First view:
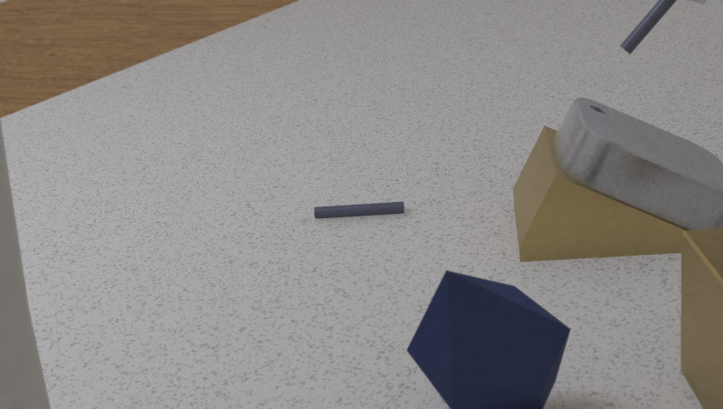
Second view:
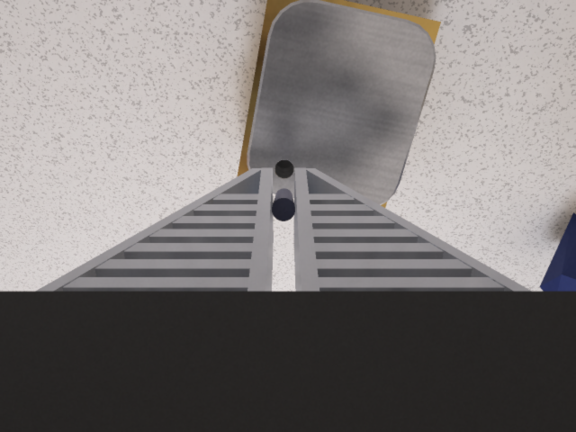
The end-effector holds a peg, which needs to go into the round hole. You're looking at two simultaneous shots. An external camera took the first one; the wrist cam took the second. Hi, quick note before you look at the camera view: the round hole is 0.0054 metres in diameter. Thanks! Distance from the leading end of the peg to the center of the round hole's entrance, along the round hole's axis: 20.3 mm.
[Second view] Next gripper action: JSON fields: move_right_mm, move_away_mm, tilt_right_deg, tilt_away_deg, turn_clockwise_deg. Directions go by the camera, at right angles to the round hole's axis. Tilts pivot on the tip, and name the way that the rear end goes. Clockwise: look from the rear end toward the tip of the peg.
{"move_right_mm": 0.1, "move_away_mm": -1.1, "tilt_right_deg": 0, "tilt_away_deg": 15, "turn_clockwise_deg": 0}
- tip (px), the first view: (625, 49)
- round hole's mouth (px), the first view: (597, 109)
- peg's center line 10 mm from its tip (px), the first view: (647, 24)
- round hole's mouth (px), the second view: (284, 169)
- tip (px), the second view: (283, 196)
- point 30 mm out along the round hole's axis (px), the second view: (284, 206)
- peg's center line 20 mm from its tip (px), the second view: (283, 204)
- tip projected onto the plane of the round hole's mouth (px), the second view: (284, 173)
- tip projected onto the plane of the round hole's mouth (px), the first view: (594, 108)
